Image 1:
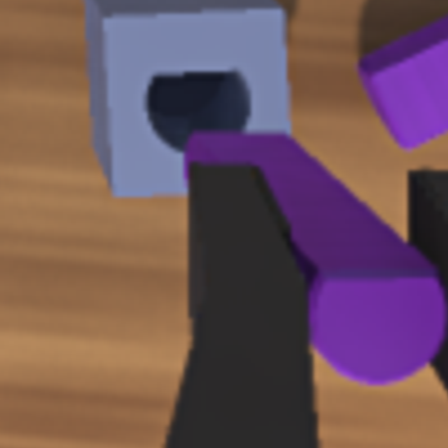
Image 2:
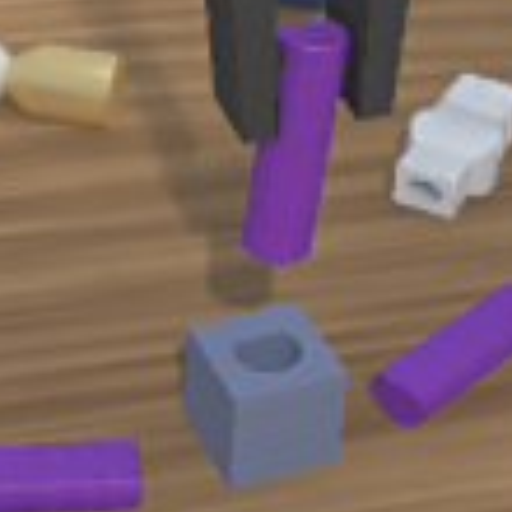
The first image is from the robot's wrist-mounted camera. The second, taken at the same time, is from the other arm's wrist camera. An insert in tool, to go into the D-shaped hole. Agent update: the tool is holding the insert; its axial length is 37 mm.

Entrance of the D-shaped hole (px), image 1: [198, 103]
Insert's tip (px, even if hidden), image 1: [238, 163]
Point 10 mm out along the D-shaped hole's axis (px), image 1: [216, 130]
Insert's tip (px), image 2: [275, 245]
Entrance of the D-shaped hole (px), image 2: [266, 349]
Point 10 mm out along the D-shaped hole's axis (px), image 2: [270, 299]
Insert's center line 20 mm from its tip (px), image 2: [294, 133]
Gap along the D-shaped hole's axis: 20.3 mm
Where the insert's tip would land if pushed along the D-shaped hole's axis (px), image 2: [266, 350]
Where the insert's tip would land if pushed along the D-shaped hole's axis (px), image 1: [198, 103]

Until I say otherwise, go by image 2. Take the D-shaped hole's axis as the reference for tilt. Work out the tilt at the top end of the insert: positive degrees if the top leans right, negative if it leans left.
+4°

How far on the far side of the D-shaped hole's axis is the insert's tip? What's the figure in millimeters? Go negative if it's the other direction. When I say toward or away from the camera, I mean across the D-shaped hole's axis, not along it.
-0.1
